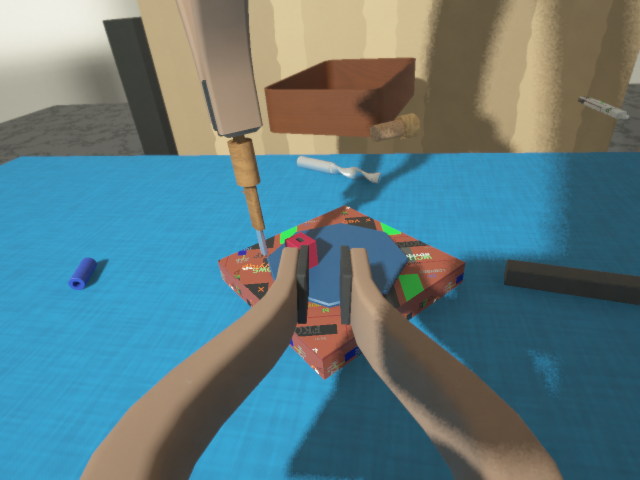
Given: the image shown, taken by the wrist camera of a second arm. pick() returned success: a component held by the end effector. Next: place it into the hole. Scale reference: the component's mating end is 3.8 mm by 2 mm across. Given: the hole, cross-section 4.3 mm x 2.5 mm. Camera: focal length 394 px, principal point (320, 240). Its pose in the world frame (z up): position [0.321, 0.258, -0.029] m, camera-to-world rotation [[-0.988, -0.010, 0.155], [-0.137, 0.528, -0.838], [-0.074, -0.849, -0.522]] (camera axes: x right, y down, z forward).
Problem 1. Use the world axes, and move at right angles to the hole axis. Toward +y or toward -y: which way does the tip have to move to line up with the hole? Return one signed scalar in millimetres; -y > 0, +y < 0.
15.8
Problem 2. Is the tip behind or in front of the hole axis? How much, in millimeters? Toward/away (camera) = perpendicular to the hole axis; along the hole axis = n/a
in front, 11.5 mm
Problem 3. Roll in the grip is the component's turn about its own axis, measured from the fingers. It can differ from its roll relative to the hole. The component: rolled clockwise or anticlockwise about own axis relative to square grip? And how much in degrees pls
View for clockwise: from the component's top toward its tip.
Can't tell exactly from this view: somewhere between 8° clockwise and 45° anticlockwise. A closer look or another angle would help.
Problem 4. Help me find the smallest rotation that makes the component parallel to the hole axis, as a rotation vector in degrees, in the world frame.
[-3, -3, 0]
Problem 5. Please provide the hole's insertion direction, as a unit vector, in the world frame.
[0.00, 0.00, -1.00]
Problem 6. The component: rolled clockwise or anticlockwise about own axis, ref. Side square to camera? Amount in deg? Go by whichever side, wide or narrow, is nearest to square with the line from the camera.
Unclear from this view: somewhere between 13° clockwise and 40° anticlockwise. I'd look again from closer, or from another side.
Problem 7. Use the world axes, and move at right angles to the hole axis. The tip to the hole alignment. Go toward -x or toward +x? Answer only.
-x
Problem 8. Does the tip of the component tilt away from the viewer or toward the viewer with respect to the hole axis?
toward
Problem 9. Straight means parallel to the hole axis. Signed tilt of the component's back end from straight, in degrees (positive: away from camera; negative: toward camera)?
+4°
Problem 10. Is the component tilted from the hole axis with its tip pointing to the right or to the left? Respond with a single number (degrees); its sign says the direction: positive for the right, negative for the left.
2
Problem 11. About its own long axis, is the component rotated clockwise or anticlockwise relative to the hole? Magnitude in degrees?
Unclear from this view: somewhere between 32° clockwise and 21° anticlockwise. I'd look again from closer, or from another side.
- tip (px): (264, 253)
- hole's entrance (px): (299, 239)
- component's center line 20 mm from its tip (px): (255, 211)
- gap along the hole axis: 2.6 mm
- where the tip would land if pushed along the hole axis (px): (265, 258)
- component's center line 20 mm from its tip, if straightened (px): (257, 212)
